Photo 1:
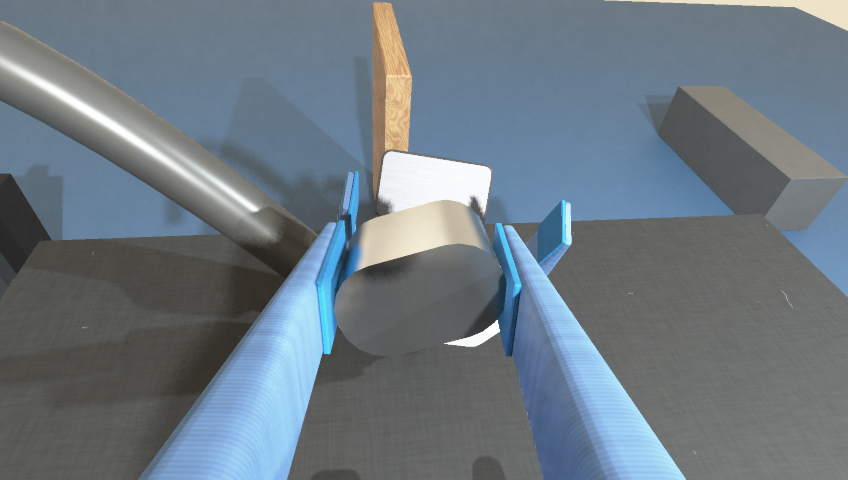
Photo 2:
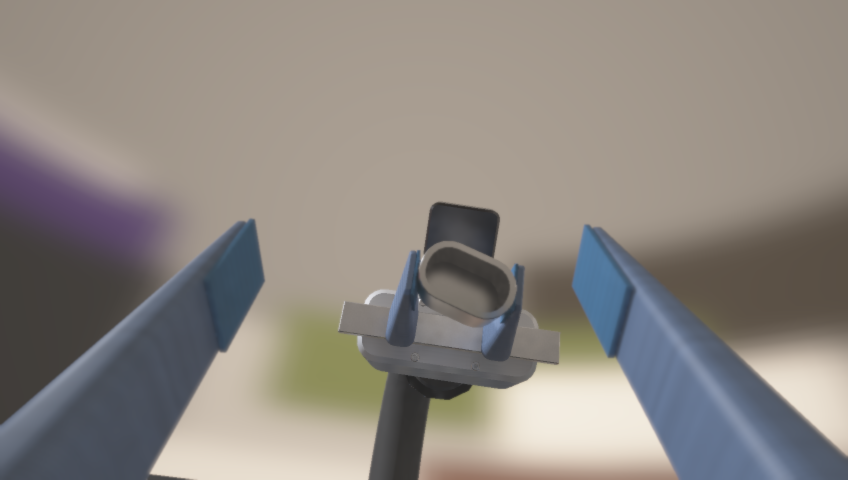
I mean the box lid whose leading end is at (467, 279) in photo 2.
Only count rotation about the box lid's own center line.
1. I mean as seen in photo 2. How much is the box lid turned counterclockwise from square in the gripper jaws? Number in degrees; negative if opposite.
-16.8
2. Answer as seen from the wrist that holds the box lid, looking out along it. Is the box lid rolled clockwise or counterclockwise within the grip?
counterclockwise
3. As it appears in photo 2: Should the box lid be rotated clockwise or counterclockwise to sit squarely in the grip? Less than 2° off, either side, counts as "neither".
counterclockwise
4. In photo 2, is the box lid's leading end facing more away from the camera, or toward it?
toward
